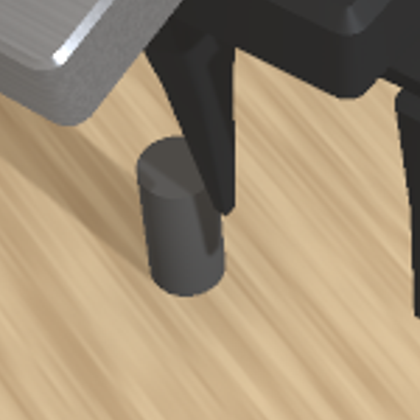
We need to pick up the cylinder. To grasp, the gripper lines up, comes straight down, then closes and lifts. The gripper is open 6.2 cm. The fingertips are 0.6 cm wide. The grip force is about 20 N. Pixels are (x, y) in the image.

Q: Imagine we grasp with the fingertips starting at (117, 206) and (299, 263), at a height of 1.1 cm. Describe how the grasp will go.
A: It's held firmly, and lifts cleanly.
